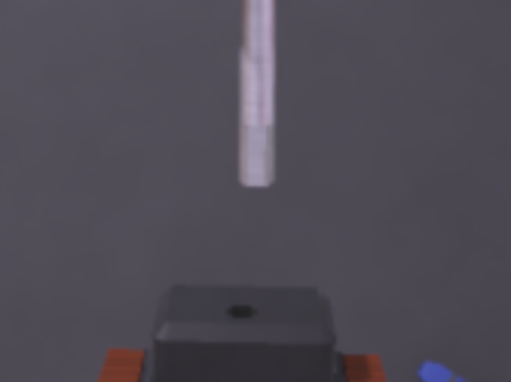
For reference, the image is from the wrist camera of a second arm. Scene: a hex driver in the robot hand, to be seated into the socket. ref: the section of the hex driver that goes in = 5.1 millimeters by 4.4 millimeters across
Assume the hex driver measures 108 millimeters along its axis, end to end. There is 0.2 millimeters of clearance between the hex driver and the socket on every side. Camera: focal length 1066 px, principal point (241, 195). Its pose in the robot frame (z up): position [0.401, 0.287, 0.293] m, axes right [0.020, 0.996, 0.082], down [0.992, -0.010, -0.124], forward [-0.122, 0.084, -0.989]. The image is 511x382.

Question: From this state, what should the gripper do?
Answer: Shift the hex driver 1.8 mm to the left and 3.2 mm away from the viewer. Then push it straight in.
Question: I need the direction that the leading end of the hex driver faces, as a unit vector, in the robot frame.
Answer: [0.88, 0.02, -0.47]
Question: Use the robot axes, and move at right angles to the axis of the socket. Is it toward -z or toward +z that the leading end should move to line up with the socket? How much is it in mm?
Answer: 3.0 mm -z
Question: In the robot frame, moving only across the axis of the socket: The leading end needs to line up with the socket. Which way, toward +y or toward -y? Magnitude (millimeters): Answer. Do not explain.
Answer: 1.5 mm -y
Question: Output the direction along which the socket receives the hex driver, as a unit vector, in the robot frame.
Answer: [0.90, 0.00, -0.44]
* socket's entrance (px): (242, 311)
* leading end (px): (256, 183)
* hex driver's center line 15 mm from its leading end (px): (257, 89)
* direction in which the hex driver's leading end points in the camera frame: [-0.01, 0.94, 0.35]
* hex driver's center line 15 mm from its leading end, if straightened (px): (258, 88)
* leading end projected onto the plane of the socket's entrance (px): (253, 320)
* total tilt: 1.7°
